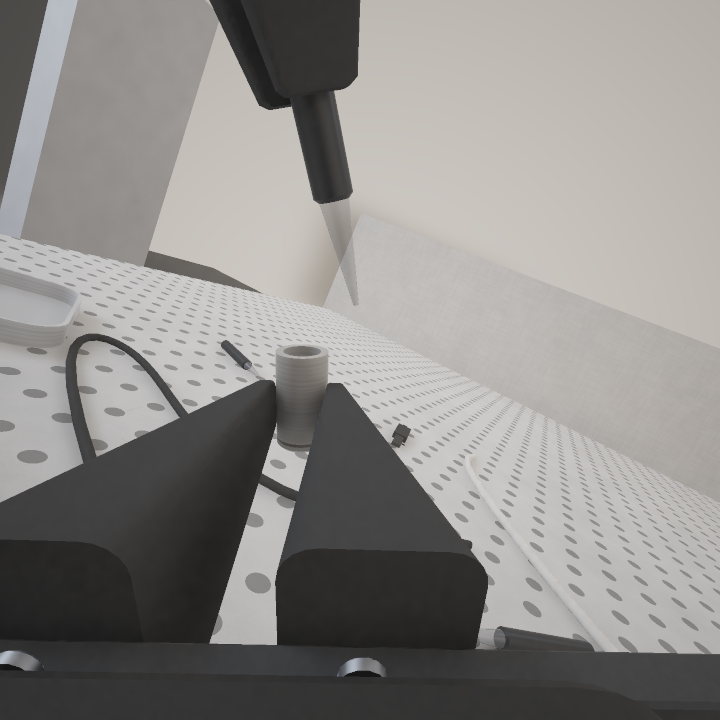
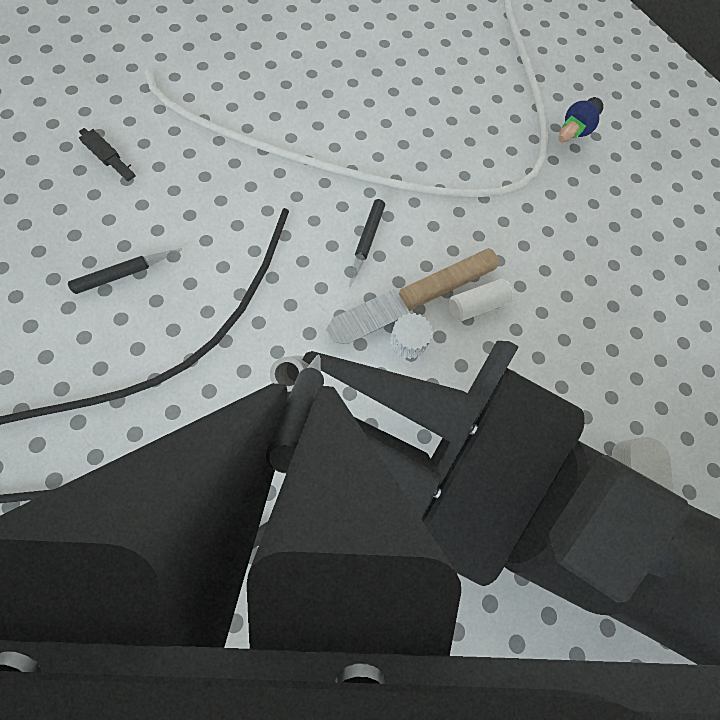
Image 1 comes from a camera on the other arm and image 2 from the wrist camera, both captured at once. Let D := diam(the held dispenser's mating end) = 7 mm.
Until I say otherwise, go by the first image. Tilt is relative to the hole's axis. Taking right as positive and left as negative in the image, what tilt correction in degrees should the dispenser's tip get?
-14°
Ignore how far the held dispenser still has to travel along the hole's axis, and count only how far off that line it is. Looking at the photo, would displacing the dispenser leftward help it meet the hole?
Yes
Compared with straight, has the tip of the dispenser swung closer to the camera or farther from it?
farther
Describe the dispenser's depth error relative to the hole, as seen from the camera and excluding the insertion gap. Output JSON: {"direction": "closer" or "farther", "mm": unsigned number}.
{"direction": "closer", "mm": 11.0}
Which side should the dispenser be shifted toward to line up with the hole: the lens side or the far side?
the far side
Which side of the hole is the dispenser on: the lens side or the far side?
the lens side
